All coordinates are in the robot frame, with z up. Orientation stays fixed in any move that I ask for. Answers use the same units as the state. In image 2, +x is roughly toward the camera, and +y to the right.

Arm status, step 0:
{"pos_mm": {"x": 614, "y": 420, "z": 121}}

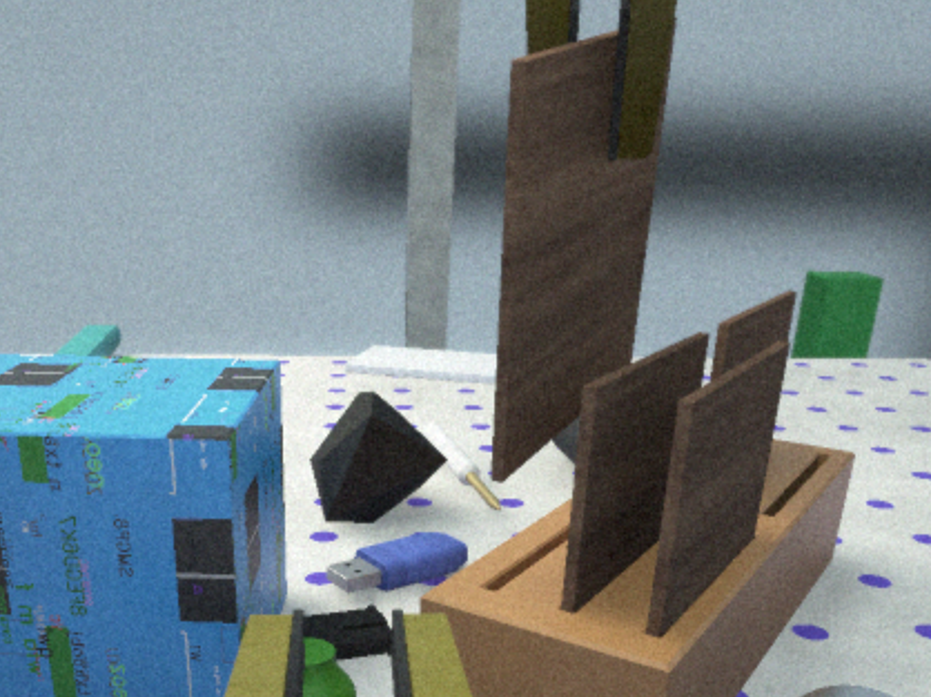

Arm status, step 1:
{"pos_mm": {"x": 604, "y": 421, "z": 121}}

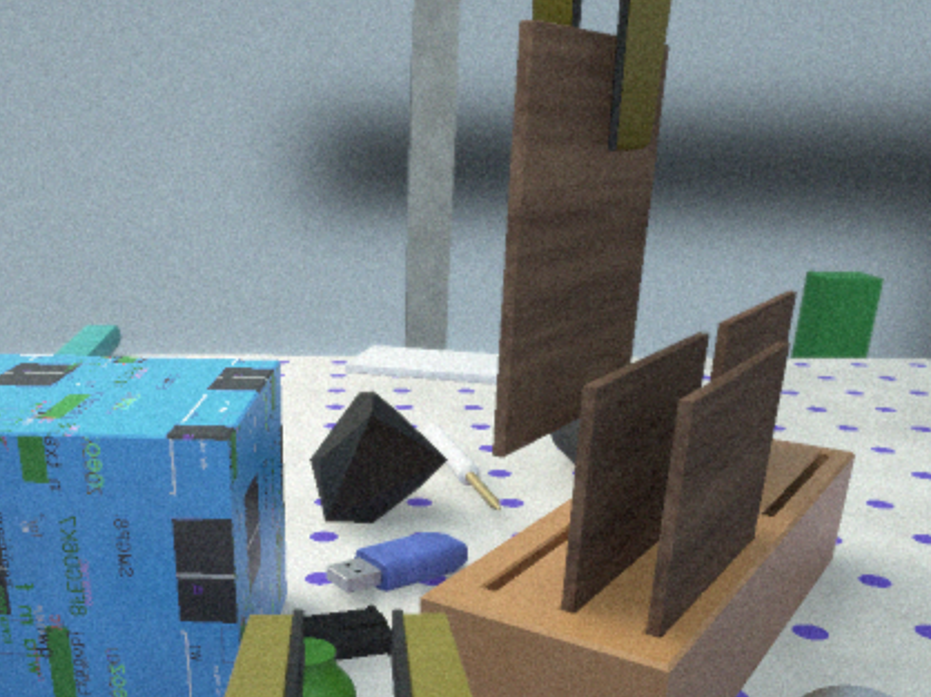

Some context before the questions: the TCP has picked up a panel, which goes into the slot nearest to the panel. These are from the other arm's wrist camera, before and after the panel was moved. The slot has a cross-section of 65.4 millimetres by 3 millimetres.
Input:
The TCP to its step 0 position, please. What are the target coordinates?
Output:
{"x": 614, "y": 420, "z": 121}
